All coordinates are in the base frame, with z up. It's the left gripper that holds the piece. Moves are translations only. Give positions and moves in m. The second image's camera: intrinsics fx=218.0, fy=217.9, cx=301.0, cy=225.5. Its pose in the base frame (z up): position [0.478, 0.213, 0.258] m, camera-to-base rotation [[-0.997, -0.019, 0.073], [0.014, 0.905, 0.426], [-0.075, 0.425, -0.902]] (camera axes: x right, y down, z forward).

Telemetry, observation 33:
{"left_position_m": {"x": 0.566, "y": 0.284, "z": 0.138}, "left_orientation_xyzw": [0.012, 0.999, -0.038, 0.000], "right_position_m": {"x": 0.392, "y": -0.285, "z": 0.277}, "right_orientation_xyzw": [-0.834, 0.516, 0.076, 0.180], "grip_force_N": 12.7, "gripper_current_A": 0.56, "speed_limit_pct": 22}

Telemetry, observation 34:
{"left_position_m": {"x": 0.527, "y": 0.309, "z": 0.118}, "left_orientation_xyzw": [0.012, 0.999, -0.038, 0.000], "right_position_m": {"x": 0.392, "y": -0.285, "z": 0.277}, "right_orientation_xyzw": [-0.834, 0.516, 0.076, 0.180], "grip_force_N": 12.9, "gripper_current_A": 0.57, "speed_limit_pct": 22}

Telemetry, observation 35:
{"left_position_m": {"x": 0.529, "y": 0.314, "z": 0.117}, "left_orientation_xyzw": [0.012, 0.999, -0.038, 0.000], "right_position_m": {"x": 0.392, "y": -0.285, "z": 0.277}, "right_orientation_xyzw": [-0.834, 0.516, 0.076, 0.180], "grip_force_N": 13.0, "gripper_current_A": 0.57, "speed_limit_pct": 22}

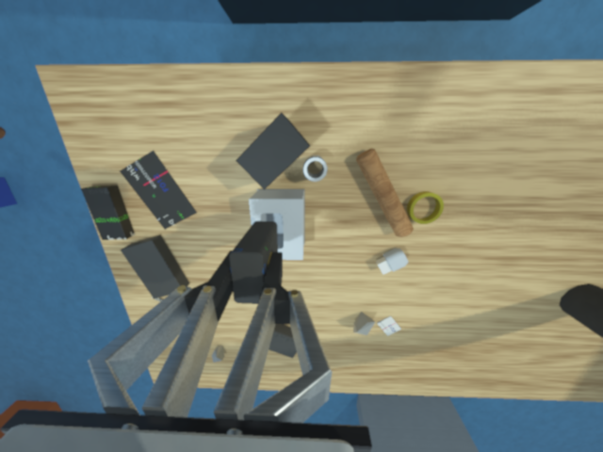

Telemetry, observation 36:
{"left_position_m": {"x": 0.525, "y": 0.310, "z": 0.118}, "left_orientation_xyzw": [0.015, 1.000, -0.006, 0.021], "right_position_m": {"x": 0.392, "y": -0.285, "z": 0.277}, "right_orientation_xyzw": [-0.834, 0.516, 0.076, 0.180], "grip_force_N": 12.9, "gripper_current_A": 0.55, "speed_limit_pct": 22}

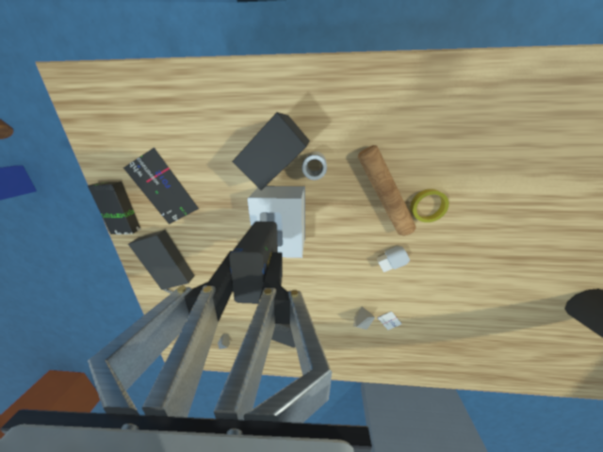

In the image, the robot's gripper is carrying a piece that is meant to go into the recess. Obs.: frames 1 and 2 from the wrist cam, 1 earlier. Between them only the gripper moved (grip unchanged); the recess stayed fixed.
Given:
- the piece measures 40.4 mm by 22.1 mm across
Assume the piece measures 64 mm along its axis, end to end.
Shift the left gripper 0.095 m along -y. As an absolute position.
{"x": 0.525, "y": 0.215, "z": 0.118}
